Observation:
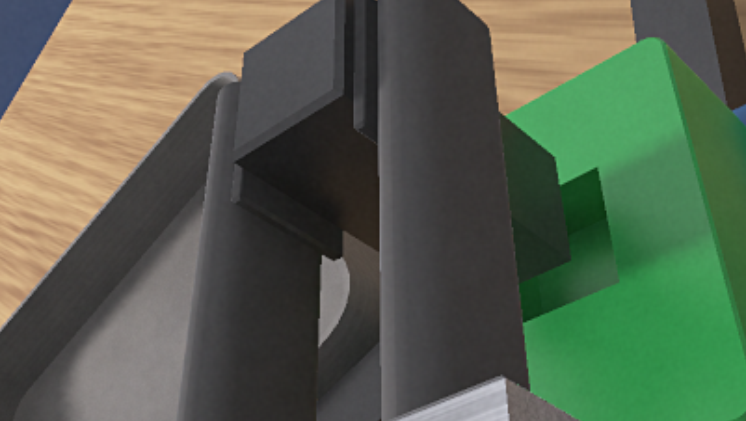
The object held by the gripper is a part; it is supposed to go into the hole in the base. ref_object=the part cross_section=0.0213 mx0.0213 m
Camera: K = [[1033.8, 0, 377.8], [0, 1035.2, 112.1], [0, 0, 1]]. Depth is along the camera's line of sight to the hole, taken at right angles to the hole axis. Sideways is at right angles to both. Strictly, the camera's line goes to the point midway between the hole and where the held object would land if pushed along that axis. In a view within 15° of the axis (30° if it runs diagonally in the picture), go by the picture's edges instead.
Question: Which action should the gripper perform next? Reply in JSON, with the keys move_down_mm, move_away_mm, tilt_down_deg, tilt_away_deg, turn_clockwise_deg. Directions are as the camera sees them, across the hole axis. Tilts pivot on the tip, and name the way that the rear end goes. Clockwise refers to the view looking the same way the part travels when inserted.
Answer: {"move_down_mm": -1.5, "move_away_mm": -0.1, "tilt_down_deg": 0, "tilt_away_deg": 0, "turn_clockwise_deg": 0}

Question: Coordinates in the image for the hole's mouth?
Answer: (549,248)

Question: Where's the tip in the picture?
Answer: (514,233)

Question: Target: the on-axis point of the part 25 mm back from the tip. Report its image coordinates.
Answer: (422,167)

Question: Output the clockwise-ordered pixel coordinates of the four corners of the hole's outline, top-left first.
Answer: (490,219), (597,166), (619,282), (501,332)

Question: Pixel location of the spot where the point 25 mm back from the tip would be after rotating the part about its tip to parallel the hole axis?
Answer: (422,167)

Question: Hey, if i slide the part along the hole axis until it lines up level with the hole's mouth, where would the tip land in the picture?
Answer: (544,255)
